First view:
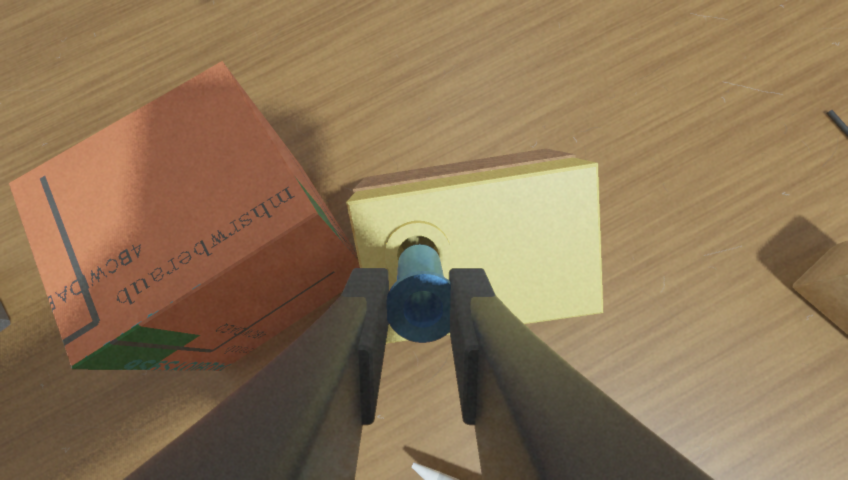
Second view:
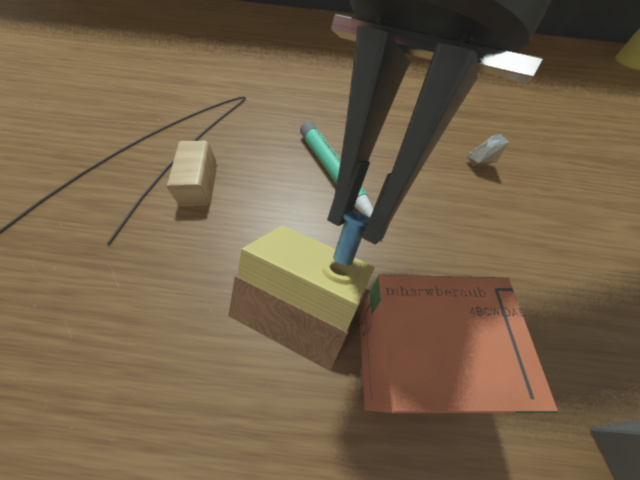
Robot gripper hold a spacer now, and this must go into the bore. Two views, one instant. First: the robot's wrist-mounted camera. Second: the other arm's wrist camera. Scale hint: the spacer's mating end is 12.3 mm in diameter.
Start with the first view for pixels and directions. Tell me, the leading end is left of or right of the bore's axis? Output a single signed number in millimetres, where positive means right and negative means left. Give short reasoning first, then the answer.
Leading end at [419, 265], bore at [418, 255]
Gap along the axis ≈ 6.5 mm
Pushed straight in, it lands at [419, 258]
Its miss has a component of 1.4 px right
Scale that way ≈ 3.33 px/mm
Offset = 1.4 / 3.33 = 0.4 mm
=> 0.4

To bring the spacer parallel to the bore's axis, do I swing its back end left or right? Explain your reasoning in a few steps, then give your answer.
Leading end at [419, 265]
20 mm back along its center line: [421, 294]
If it were straight, that would be at [419, 293]
The difference has a component of 2.2 px right
At about 4.19 px/mm, that's 2.2 / 4.19 = 0.5 mm
Its back end leans asin(0.5 / 20) = 1° that way, so its leading end points left
=> Left

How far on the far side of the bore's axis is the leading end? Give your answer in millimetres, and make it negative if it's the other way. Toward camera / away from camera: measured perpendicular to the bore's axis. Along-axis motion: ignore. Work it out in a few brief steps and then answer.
The first view: leading end at [419, 265], bore at [418, 255]
The second view: leading end at [342, 259], bore at [339, 269]
Let g be the gap along the axis, d the offset away from the first view's camera, and s the offset to the right in the first view
s ≈ 0.4 mm
In the first view it looks 2.8 mm out along the axis: 0.31 g + 0.95 d - 0.01 s = 2.8
In the second view it looks 6.1 mm out along the axis: 0.86 g + 0.48 d + 0.14 s = 6.1
Solving: g = 6.6 mm, d = 0.8 mm
=> 0.8
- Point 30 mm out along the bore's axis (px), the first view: [417, 295]
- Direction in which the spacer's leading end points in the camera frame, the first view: [-0.03, -0.29, 0.96]
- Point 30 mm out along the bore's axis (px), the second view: [356, 225]
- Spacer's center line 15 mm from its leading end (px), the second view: [350, 237]
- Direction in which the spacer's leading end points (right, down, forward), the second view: [-0.27, 0.86, 0.43]
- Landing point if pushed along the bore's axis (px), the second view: [339, 268]
